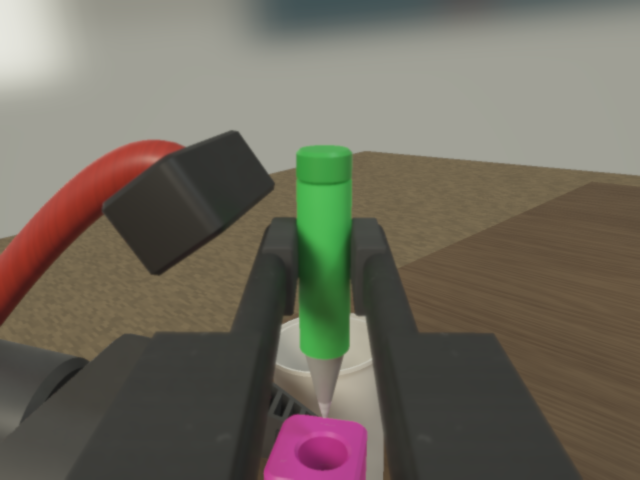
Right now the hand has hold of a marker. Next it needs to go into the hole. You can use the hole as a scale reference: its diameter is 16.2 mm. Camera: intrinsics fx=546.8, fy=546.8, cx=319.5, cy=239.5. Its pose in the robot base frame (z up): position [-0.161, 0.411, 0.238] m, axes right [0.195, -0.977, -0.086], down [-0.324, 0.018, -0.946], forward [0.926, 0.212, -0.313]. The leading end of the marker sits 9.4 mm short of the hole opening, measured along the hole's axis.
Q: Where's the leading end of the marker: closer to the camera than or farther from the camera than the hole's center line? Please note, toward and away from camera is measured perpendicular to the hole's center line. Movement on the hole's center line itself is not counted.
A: farther
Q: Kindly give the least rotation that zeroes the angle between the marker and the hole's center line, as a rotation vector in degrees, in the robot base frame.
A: [0, 0, 0]
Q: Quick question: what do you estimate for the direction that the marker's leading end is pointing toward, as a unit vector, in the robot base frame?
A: [-0.01, 0.08, -1.00]
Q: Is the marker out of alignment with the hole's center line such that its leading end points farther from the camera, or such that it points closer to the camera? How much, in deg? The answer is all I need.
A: 0 deg
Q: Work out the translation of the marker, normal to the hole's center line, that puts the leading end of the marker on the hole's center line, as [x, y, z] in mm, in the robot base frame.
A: [-4.7, -0.3, 0.0]
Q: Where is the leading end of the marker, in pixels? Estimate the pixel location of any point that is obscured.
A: (324, 416)
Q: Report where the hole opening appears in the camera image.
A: (322, 450)
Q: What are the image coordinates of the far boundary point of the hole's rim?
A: (322, 433)
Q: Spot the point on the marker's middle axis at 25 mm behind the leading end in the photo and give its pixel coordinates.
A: (324, 348)
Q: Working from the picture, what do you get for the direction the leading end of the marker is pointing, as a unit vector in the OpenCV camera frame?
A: [0.01, 0.95, 0.32]
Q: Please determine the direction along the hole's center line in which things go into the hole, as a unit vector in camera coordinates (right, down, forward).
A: [0.00, 0.95, 0.32]
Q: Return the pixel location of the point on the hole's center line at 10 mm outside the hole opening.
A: (322, 423)
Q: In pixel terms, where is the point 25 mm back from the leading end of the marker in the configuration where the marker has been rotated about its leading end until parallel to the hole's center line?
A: (325, 348)
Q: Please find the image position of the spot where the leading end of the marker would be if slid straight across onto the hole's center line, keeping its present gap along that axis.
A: (322, 425)
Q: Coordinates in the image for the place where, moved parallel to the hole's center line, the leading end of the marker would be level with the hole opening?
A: (324, 440)
